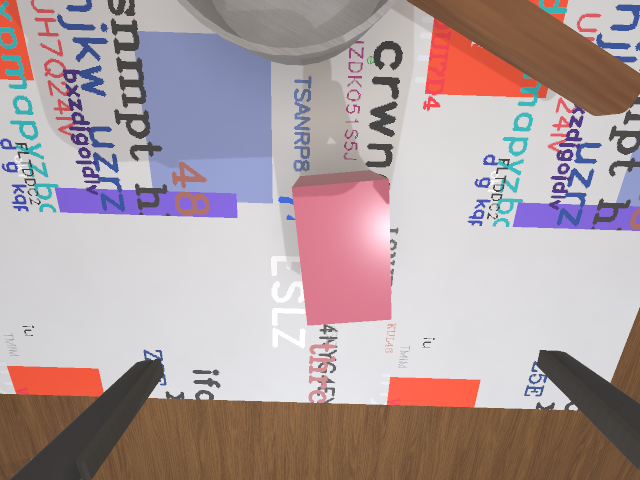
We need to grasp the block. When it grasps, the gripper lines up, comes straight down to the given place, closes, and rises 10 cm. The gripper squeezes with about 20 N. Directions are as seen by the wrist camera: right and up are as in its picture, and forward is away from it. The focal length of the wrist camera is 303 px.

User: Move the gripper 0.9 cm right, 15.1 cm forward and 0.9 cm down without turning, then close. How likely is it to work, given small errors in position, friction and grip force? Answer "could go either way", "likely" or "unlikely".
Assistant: unlikely

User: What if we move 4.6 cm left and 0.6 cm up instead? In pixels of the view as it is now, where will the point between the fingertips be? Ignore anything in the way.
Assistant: (190, 340)

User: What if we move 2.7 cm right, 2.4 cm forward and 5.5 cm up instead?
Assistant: (415, 187)
